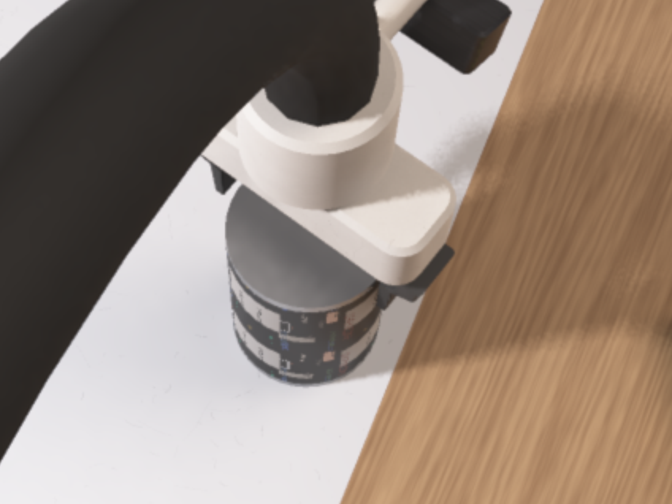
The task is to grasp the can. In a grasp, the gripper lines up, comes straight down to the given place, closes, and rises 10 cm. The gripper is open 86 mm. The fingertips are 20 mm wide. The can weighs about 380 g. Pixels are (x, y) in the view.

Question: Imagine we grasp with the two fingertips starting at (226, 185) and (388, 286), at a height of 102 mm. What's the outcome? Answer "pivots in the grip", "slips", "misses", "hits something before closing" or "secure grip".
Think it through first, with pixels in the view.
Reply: Way in: clear.
The fingers overlap it by 8 mm from their tips.
Width at the pads: 73 mm
Once gripped, the pads press on it head-on.
Weight: about 380 g
Center of mass: (307, 276), 0 mm horizontally from the middle of where it's gripped
The pads can hold that.
Answer: secure grip
